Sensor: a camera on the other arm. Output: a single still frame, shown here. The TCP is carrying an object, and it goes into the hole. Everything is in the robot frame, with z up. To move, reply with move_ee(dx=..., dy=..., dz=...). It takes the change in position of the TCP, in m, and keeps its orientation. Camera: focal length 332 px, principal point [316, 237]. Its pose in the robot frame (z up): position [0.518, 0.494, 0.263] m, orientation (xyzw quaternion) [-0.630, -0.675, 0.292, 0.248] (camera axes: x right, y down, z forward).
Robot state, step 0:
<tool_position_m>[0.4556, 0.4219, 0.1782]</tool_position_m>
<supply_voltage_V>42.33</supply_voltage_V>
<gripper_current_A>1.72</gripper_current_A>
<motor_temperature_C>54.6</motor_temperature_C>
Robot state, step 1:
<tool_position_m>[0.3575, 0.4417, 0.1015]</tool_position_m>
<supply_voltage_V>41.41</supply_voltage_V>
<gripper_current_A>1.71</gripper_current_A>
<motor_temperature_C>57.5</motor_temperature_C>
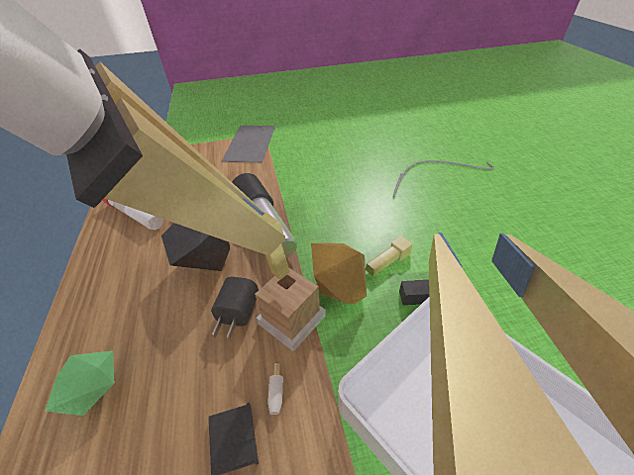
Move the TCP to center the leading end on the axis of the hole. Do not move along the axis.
move_ee(dx=-0.0034, dy=0.0021, dz=0.0000)

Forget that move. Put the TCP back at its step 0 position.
move_ee(dx=0.0981, dy=-0.0198, dz=0.0767)
